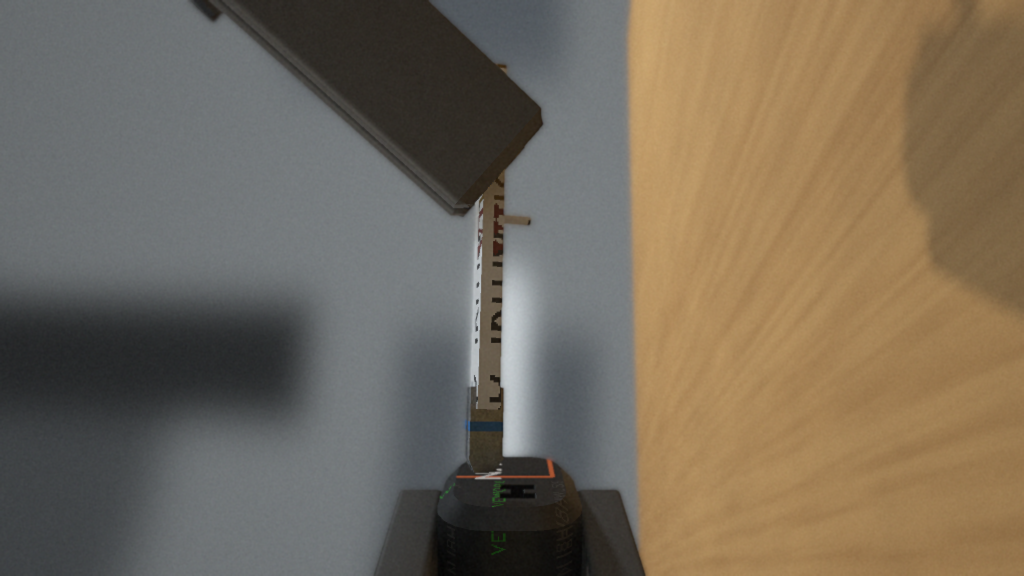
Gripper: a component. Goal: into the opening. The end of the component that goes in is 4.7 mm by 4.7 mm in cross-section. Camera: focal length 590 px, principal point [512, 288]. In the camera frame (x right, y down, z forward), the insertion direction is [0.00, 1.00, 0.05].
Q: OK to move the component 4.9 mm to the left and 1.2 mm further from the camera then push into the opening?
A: Not yet. That move goes the wrong way. Swing the component's tail end 12° nearer to the camera, pivoting on its tip. Roll it 13° clockwise, as seen from its tail end. Shift the component 4.9 mm to the right and 1.2 mm further from the camera. Then slide it straight in.
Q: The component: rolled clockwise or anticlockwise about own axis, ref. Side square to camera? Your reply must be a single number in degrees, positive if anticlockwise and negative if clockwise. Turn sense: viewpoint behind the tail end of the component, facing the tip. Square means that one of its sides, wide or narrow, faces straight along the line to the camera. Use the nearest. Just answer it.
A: +11
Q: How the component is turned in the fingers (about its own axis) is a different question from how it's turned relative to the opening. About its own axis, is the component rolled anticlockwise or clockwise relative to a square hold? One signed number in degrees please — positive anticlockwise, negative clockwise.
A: +6
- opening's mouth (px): [517, 490]
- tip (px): [482, 471]
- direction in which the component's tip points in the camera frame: [-0.02, 0.99, -0.16]
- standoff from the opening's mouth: 3.3 mm
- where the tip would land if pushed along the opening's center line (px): [482, 494]
